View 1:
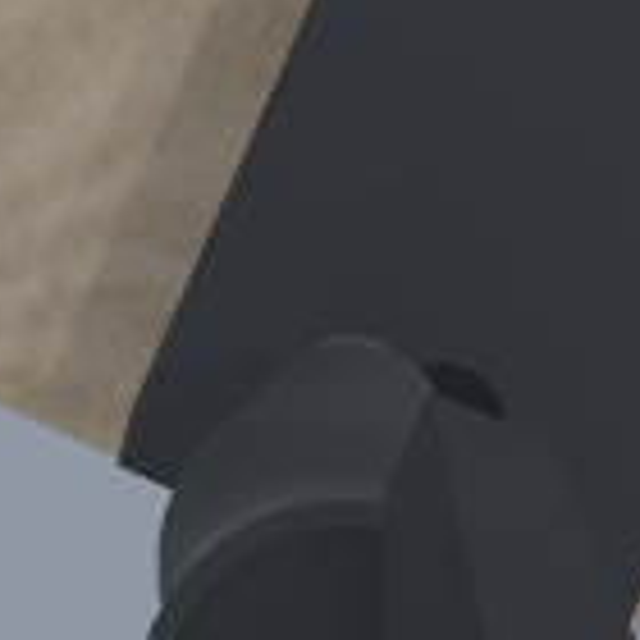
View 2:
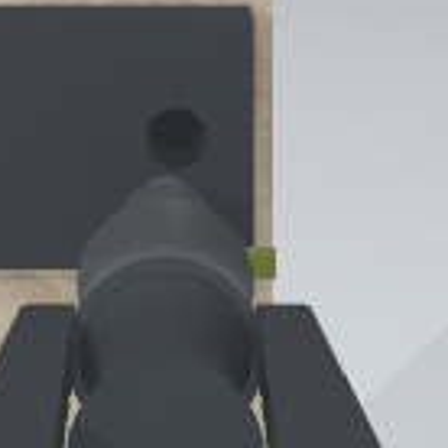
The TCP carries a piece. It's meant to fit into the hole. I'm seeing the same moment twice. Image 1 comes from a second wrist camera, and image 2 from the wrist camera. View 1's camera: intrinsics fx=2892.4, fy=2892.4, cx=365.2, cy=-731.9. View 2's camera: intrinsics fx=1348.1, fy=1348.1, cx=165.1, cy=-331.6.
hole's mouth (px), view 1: [441, 429]
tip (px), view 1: [350, 396]
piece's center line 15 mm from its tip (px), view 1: [348, 525]
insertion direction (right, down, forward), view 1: [0.02, 0.01, 1.00]
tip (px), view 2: [165, 205]
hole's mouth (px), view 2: [176, 138]
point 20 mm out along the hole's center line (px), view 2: [178, 214]
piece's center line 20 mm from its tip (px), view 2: [165, 290]
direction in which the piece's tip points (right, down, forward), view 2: [0.00, 0.00, 1.00]
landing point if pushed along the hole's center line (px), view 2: [165, 188]
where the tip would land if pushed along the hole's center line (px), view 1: [352, 363]
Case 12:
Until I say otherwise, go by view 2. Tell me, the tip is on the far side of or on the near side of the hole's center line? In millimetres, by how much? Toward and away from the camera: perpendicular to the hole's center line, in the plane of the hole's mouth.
5.6 mm to the far side
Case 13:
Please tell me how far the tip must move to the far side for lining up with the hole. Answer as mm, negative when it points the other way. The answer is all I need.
-5.6
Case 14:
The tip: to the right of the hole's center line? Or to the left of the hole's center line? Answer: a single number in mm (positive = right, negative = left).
-1.3
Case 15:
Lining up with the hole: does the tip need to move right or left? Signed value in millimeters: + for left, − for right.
-1.3
